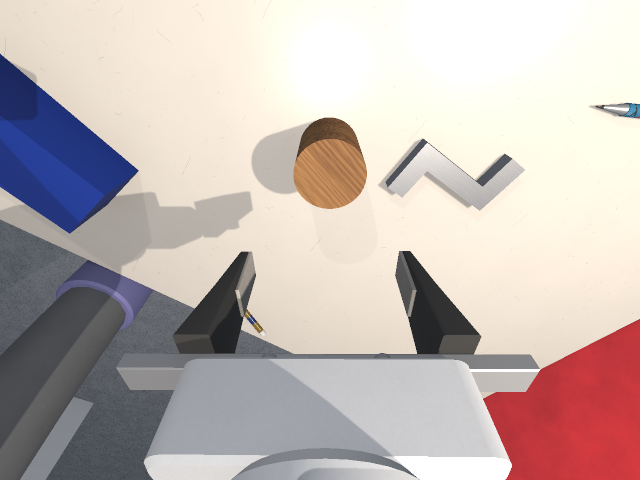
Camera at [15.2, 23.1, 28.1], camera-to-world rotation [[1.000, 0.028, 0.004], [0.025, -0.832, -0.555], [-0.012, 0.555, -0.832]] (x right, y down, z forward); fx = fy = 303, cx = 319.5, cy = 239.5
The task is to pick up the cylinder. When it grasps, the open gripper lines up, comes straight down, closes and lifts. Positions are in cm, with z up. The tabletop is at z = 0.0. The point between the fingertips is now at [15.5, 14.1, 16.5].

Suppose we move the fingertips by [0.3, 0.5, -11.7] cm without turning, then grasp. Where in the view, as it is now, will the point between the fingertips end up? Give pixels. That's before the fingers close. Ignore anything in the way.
[329, 167]

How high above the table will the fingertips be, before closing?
4.8 cm

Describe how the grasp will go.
It's held firmly, and lifts cleanly.

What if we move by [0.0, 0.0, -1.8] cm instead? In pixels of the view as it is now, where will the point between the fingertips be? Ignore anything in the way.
[325, 243]

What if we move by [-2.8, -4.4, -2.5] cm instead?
[278, 293]

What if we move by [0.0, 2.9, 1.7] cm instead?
[327, 231]

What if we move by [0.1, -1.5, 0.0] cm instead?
[326, 286]

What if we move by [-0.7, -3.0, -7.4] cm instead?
[314, 233]

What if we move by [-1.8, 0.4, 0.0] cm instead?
[287, 256]

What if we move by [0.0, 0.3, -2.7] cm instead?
[325, 228]

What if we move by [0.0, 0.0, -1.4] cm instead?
[325, 246]
